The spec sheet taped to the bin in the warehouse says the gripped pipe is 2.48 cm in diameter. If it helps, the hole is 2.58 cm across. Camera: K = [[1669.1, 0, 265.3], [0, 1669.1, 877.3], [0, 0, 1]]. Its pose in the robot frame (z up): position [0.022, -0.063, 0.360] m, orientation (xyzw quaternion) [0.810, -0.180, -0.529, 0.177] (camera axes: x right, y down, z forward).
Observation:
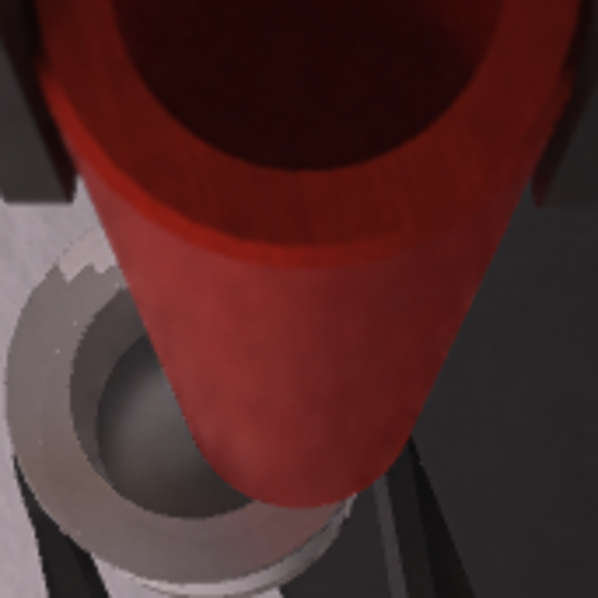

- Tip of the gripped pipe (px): [300, 388]
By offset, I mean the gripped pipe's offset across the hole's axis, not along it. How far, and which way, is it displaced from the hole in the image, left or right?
11.4 mm right
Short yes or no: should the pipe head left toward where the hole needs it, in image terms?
Yes
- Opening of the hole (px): [191, 393]
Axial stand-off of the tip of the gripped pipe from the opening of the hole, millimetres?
Can't tell exactly from nearly end-on: roughly 0 to 14 mm. A look from the side would settle it.
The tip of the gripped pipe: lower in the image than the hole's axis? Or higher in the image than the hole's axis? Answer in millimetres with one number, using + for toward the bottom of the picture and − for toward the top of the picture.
-0.5
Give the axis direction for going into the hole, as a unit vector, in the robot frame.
[-0.89, 0.00, -0.45]
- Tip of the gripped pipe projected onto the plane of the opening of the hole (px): [300, 388]
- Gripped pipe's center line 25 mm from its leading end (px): [301, 340]
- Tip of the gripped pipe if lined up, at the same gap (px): [191, 393]
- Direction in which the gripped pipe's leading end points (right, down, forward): [0.02, -0.12, 0.99]
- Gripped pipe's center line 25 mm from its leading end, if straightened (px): [301, 340]
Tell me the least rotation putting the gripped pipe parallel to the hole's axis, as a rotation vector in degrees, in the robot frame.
[0, 0, 0]
